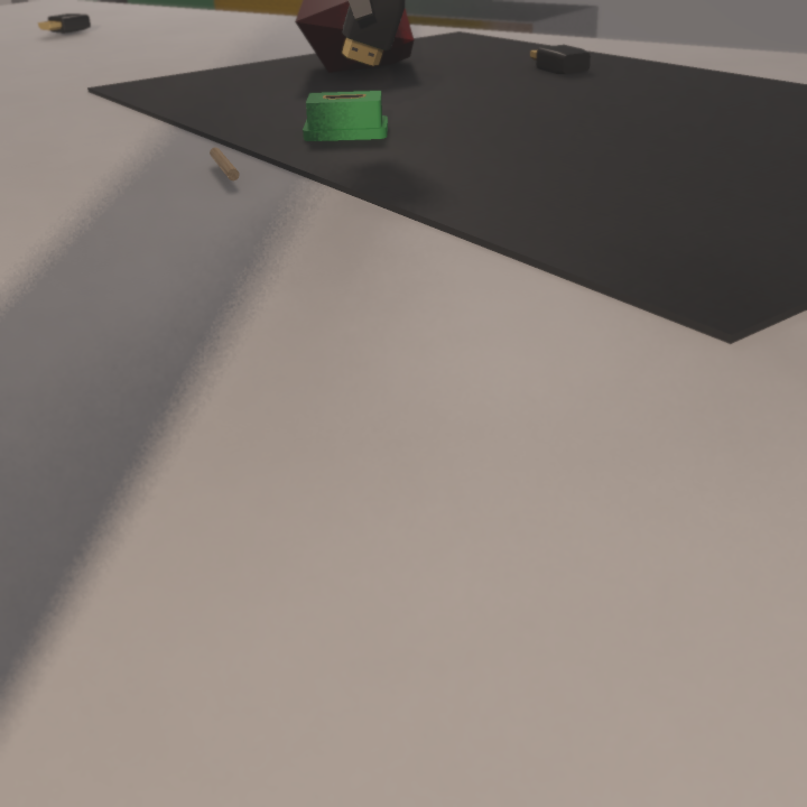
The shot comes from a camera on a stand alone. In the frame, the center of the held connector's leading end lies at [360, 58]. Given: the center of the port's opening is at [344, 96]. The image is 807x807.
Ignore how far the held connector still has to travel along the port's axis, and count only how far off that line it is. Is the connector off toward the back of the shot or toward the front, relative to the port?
Toward the front

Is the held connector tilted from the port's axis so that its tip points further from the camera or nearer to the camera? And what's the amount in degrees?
further, 23.6°

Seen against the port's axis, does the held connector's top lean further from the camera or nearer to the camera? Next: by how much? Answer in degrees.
nearer, 23.6°

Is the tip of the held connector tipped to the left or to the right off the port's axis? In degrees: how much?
left, 18.3°

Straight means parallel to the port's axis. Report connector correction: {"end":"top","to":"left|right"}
{"end":"top","to":"left"}
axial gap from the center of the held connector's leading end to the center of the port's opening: 15.5 mm
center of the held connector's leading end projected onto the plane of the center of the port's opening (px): [362, 101]
